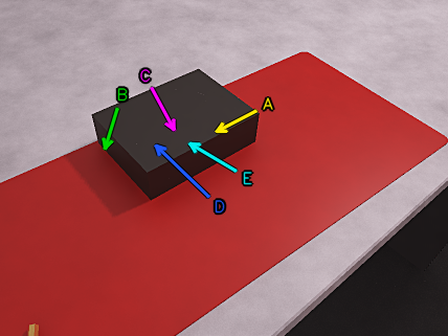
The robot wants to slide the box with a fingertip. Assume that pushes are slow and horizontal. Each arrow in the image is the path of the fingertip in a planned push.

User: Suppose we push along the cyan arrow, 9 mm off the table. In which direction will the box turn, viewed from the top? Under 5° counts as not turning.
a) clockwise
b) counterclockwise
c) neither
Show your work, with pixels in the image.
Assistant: The push goes from [235, 170] to [190, 143].
In the image, it goes mostly left.
The center of mass is at [176, 128]. Projected to the push's height, it's at [177, 135].
The push's line passes through the center of mass.
Pushing left, through the center of mass, slides it with almost no turn.
Answer: c
